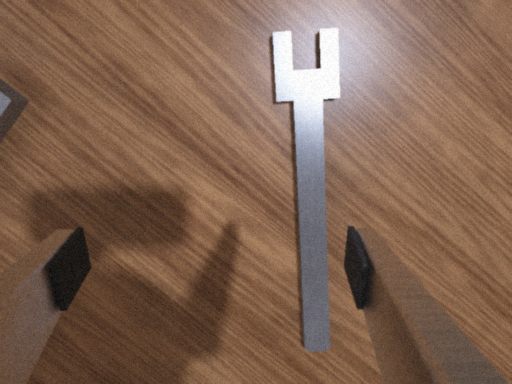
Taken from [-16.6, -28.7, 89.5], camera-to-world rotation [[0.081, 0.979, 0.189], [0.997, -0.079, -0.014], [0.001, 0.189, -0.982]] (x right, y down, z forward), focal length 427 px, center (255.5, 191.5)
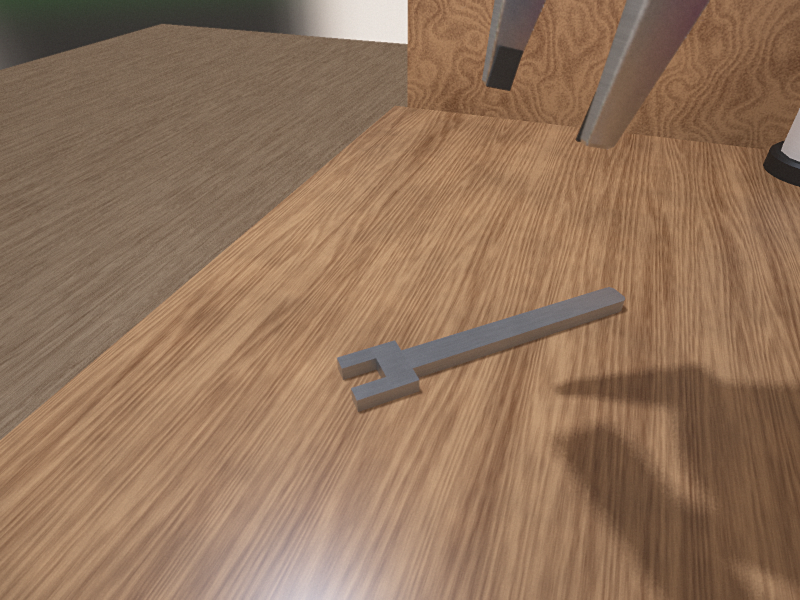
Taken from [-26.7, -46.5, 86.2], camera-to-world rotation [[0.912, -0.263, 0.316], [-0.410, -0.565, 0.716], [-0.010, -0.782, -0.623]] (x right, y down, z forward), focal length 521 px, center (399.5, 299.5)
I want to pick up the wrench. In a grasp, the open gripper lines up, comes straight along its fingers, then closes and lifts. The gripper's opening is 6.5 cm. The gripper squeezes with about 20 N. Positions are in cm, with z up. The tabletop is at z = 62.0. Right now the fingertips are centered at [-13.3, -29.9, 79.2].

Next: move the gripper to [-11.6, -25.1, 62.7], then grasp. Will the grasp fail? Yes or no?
No

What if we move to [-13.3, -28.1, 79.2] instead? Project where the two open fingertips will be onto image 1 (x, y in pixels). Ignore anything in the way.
[159, 241] and [417, 240]

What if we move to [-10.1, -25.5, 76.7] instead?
[269, 308] and [471, 308]
